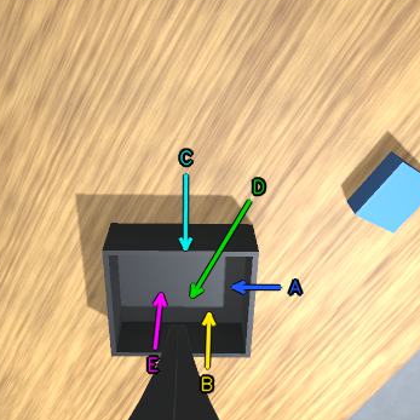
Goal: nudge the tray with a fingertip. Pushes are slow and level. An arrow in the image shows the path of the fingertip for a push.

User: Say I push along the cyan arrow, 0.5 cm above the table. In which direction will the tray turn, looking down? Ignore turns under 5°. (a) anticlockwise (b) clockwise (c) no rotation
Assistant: c
